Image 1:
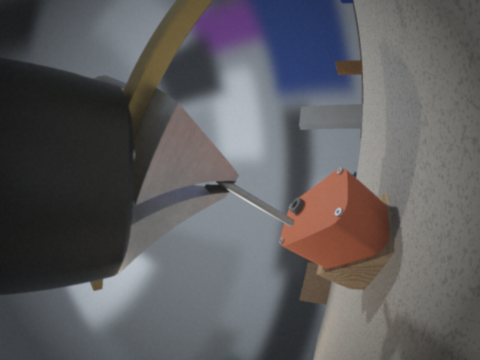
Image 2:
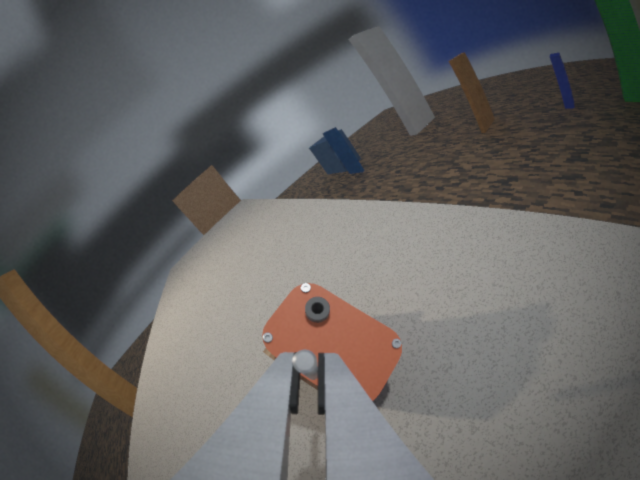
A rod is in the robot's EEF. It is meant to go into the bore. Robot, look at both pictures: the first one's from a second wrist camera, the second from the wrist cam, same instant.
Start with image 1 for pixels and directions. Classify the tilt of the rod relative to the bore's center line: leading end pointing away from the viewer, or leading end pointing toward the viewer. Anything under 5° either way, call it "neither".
neither
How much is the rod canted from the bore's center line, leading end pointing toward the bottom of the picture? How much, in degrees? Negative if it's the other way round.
-1
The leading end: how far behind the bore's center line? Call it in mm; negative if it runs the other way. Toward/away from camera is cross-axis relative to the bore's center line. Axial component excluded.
-31
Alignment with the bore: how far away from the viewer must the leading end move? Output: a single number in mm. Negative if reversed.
31
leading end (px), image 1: [292, 223]
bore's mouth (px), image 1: [294, 204]
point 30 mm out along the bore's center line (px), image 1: [261, 183]
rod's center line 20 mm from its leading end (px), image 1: [264, 206]
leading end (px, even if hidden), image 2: [313, 374]
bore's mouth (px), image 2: [317, 308]
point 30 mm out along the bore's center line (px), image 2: [317, 285]
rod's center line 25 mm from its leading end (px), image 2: [311, 371]
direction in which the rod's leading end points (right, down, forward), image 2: [0.00, 0.54, 0.84]
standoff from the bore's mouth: 7 mm
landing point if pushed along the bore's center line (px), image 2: [313, 375]
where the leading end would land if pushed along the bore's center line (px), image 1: [302, 228]
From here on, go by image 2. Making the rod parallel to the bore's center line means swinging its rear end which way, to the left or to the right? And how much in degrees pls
right, 1°
